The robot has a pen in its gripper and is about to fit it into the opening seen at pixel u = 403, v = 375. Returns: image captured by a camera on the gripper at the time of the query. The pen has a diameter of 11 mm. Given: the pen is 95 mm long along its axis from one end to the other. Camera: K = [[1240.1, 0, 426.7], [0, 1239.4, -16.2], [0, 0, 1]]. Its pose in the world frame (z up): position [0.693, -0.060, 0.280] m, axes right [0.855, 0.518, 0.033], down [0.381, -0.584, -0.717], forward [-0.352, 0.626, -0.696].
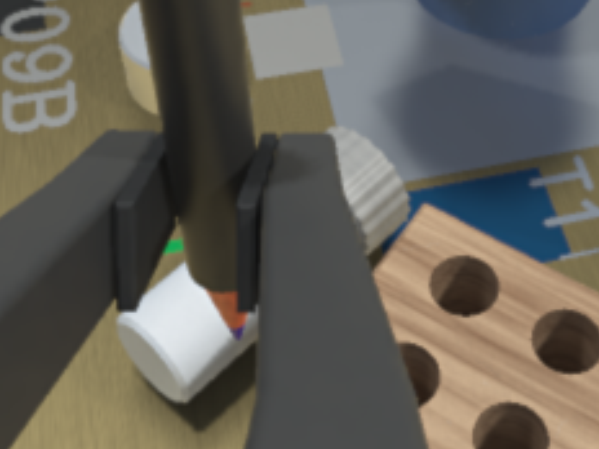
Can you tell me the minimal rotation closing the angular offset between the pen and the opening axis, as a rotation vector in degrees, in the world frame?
[0, 0, 0]

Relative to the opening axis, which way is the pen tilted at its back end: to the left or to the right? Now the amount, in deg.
0.0°

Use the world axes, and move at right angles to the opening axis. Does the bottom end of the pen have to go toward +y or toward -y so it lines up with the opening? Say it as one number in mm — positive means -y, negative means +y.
-12.1

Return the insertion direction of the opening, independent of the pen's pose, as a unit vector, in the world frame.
[0.00, 0.00, -1.00]

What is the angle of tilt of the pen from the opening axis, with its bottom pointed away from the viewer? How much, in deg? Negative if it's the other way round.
0.0

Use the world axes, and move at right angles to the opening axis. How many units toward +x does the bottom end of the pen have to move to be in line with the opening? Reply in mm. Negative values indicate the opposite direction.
21.7

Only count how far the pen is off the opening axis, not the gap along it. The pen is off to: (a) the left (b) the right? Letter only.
a

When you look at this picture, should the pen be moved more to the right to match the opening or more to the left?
right

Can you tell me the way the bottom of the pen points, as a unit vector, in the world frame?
[0.00, 0.00, -1.00]

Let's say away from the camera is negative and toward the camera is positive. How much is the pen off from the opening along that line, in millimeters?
-3.5 mm

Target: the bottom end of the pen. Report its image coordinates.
(237, 337)

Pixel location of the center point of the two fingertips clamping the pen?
(219, 178)

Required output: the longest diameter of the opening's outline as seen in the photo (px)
75 px

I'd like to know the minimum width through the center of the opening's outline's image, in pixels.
69 px

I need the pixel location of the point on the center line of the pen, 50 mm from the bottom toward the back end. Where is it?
(207, 122)

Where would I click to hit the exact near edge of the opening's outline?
(406, 410)

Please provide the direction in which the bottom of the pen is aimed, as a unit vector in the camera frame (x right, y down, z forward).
[-0.03, 0.72, 0.70]

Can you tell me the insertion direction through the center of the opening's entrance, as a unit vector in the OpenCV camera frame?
[-0.03, 0.72, 0.70]

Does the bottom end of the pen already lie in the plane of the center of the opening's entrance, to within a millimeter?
No

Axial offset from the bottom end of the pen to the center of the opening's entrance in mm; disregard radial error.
9.1 mm

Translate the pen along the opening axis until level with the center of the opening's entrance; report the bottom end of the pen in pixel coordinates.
(242, 367)

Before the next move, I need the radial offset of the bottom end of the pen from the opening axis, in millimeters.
24.8 mm
